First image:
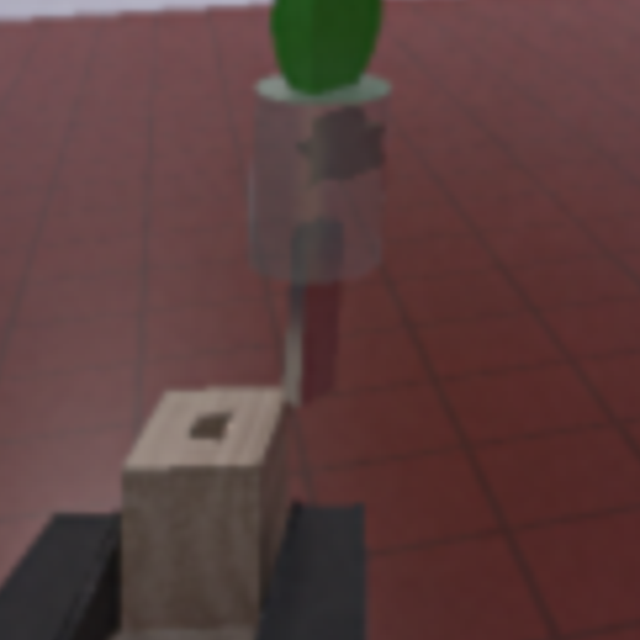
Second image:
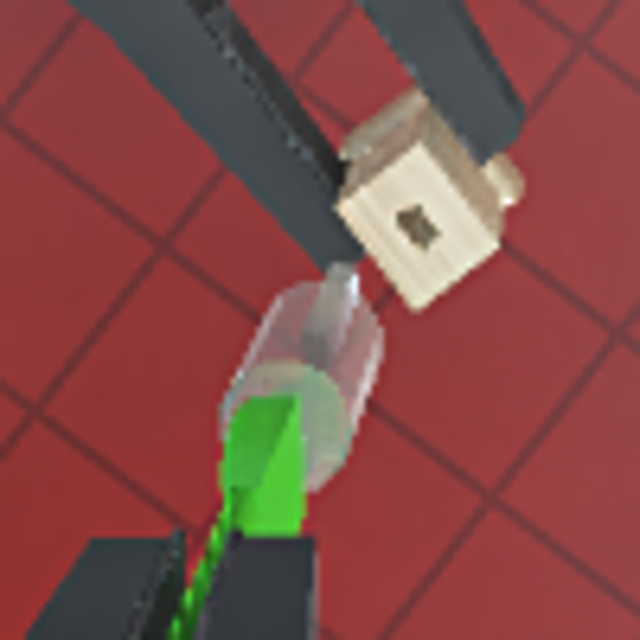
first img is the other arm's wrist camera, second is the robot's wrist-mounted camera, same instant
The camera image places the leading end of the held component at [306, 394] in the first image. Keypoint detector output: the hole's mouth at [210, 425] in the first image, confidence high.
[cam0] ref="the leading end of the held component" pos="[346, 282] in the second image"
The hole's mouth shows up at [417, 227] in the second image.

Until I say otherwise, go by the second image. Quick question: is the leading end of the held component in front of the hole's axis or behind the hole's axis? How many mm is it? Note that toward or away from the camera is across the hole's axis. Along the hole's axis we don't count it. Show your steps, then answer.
The second image: tip at [346, 282], hole at [417, 227]
The first image: tip at [306, 394], hole at [210, 425]
Let g be the gap along the axis, d the offset away from the second image's camera, and s the offset to the right in the second image
s ≈ -6.7 mm
In the second image it looks 7.6 mm out along the axis: 0.4 g + 0.92 d + 0.04 s = 7.6
In the first image it looks 1.6 mm out along the axis: 0.91 g + 0.17 d + 0.37 s = 1.6
Solving: g = 3.1 mm, d = 7.2 mm
Answer: Behind, 7.2 mm
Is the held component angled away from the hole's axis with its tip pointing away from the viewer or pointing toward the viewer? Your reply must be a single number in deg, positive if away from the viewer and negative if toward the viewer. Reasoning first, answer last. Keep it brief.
If it were straight, the held component would be seen about 25° from end-on
It's seen about 28° from end-on
Its rear end leans 28 - 25 = 3° away from the viewer, so its tip points toward the viewer
Answer: -3
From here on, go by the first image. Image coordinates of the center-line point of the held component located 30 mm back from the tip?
[324, 90]
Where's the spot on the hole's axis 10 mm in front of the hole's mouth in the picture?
[211, 322]
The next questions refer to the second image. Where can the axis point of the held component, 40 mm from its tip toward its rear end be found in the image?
[260, 486]
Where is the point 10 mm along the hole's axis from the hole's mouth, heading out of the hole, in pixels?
[409, 264]
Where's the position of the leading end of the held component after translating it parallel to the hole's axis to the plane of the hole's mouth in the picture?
[349, 271]
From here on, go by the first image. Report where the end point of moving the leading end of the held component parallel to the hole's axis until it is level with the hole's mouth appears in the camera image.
[306, 426]
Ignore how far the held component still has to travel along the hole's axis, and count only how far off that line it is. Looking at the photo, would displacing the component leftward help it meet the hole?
Yes
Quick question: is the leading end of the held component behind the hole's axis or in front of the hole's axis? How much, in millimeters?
In front, 2.7 mm
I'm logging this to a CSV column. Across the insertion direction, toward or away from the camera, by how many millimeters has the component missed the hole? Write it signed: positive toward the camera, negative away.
2.7
